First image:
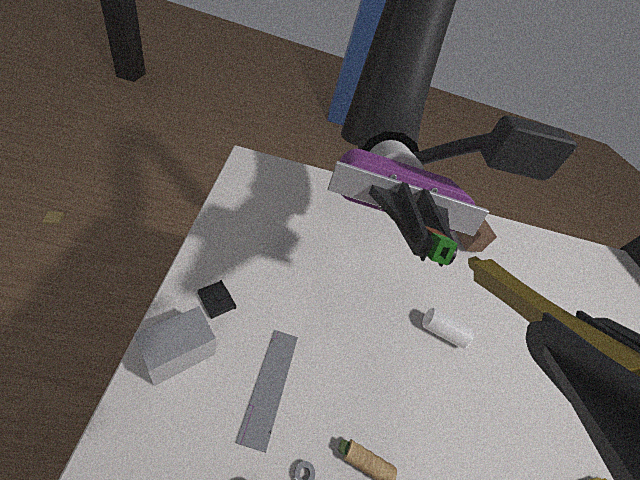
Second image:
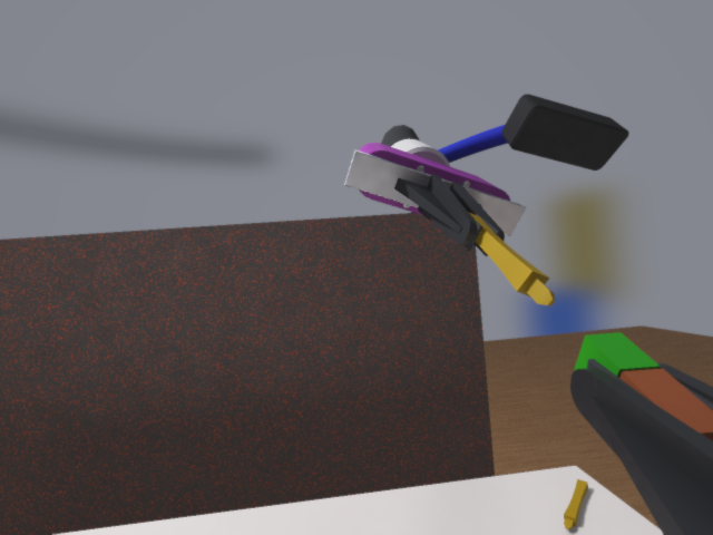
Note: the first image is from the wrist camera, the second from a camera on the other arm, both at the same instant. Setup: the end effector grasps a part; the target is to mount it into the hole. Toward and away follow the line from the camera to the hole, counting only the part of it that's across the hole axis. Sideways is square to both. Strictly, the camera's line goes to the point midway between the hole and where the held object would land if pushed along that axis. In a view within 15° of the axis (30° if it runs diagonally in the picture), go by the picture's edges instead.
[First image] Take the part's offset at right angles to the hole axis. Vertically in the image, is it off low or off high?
High

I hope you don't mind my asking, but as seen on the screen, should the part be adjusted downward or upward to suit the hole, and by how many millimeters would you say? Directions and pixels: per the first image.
Downward, 2.8 mm

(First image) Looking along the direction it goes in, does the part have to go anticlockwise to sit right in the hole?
No

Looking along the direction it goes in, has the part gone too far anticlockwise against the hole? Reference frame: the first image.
Yes

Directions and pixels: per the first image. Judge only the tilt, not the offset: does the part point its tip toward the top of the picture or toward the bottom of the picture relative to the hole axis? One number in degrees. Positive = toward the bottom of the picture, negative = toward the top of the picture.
0
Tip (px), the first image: (469, 260)
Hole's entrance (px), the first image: (444, 252)
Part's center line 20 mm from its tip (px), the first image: (493, 278)
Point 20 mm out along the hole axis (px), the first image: (462, 266)
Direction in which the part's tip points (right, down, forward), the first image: [0.00, -0.30, 0.95]
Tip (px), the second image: (551, 302)
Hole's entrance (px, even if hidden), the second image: (596, 351)
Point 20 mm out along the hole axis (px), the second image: (554, 309)
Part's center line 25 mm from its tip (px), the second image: (514, 266)
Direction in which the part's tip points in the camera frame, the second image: [0.04, 0.47, -0.88]
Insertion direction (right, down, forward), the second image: [0.04, 0.47, -0.88]
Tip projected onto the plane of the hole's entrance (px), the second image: (591, 342)
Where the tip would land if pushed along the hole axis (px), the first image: (451, 247)

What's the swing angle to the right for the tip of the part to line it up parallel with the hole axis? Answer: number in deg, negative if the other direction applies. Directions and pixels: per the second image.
0
